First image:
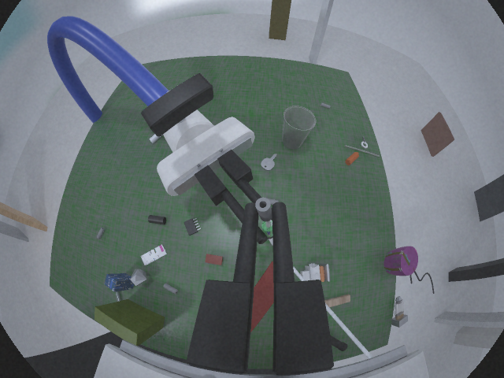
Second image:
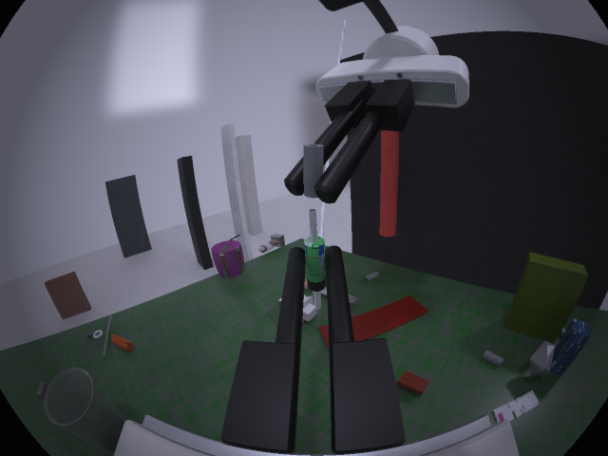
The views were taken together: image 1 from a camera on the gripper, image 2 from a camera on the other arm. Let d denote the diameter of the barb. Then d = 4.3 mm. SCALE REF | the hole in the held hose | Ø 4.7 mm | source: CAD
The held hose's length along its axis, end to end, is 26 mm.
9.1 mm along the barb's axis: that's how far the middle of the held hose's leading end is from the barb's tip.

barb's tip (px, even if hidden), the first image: (267, 219)
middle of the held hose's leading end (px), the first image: (266, 215)
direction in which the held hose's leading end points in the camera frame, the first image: [0.14, 0.48, 0.87]
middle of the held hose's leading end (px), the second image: (313, 194)
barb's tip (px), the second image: (312, 210)
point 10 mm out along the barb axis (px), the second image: (311, 192)
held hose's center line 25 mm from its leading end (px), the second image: (313, 146)
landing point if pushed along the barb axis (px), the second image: (314, 210)
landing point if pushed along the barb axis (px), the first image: (266, 219)
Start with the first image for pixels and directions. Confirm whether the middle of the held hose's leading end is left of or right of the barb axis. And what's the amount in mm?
left, 1.1 mm
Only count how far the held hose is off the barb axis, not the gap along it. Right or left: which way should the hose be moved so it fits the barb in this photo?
right
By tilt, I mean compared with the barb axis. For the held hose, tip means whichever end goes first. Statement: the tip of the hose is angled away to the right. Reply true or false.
true
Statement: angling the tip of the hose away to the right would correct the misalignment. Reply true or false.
false
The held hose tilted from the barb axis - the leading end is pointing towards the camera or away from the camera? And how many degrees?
away, 1°
